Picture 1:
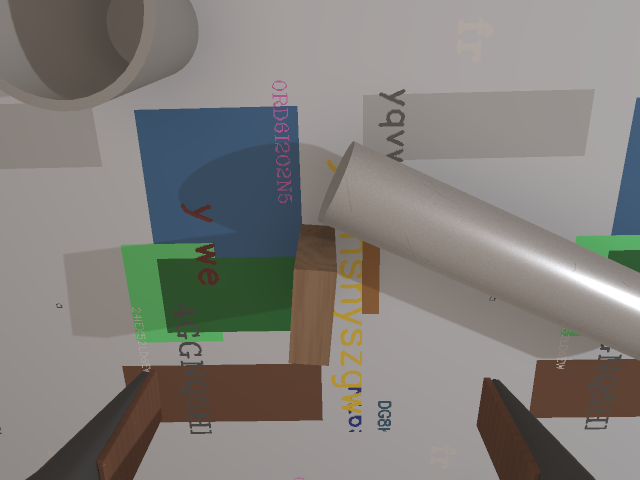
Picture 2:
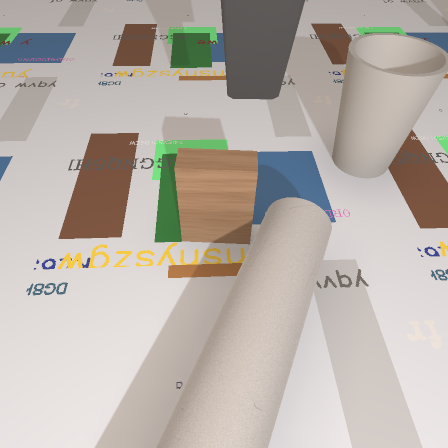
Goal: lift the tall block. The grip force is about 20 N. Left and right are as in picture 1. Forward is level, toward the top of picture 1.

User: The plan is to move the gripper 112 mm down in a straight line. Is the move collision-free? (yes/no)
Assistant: no
